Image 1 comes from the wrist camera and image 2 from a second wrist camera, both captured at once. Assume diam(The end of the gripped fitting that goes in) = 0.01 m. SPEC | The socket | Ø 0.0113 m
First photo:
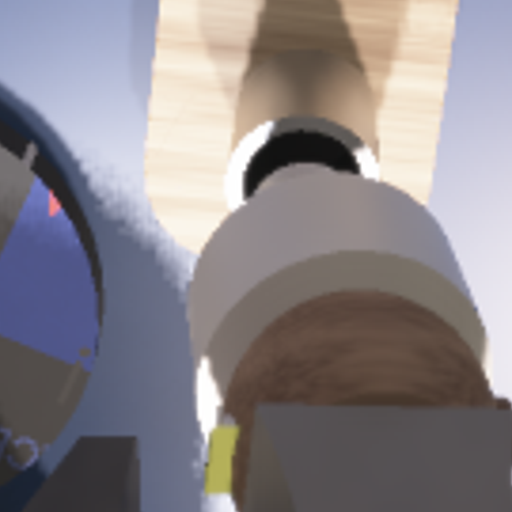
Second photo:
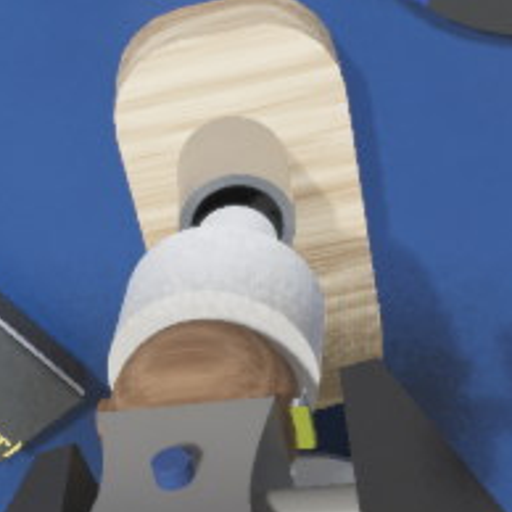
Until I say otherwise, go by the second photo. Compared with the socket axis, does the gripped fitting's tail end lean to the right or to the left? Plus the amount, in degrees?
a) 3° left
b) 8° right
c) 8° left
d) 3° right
c
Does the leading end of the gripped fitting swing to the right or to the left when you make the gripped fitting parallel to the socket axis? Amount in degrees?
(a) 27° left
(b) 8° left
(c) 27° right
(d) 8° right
b
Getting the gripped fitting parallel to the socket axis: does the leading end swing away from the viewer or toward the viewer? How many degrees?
away, 2°
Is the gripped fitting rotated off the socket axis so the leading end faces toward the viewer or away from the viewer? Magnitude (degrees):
toward, 2°
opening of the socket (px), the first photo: (303,186)
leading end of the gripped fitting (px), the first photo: (302,209)
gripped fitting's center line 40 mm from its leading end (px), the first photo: (372,483)
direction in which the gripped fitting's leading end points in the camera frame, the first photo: [-0.14, -0.26, 0.96]
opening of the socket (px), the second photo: (237,227)
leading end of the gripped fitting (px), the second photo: (237,239)
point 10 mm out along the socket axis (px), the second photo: (240,268)
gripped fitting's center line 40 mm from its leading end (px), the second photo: (199,450)
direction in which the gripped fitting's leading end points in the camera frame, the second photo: [0.15, -0.65, 0.74]
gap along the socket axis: 4 mm
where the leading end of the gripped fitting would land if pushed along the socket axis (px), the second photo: (236,224)
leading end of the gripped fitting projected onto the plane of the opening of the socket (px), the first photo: (303,190)
